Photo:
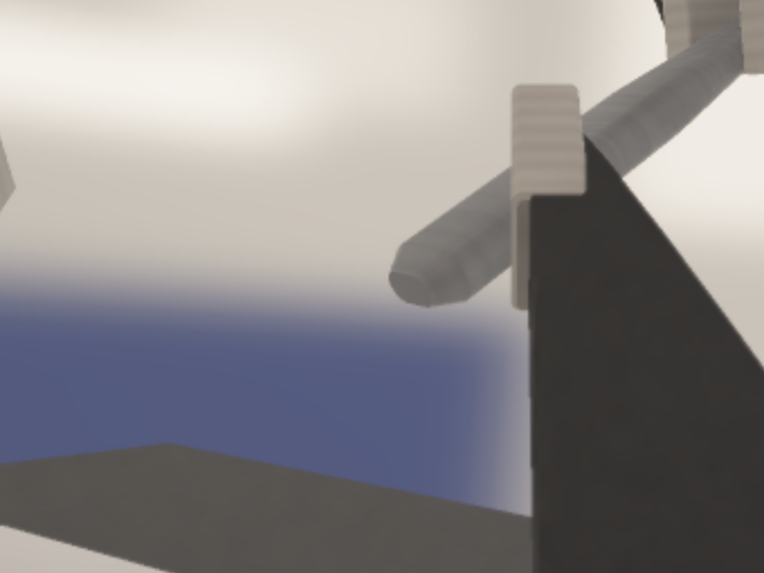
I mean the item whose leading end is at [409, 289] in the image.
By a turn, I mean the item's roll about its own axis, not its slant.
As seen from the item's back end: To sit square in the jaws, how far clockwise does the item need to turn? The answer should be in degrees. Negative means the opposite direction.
4
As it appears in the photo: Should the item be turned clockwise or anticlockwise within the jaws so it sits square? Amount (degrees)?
4° anticlockwise
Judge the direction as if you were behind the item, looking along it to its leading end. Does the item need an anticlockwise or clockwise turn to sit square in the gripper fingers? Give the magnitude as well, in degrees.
4° clockwise
